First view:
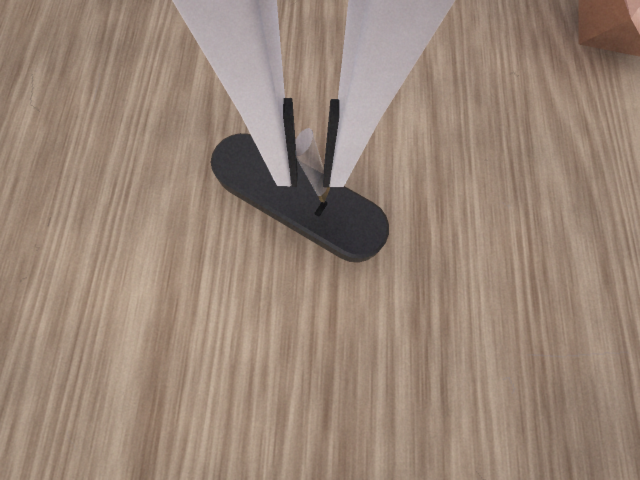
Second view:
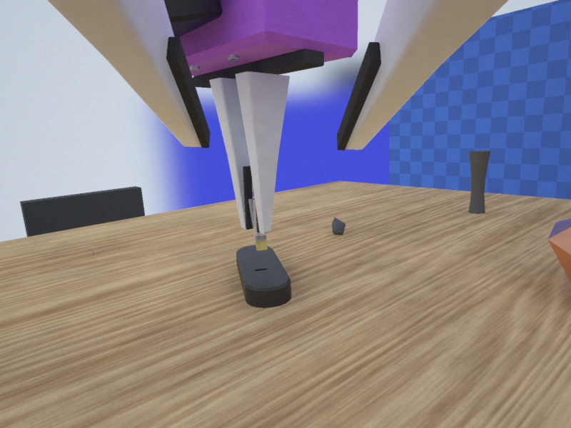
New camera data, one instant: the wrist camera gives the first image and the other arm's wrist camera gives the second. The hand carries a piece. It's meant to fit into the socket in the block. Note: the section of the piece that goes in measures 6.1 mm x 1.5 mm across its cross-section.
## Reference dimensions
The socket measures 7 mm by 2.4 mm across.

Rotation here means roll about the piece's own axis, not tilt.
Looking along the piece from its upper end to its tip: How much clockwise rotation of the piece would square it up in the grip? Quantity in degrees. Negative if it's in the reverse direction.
-20
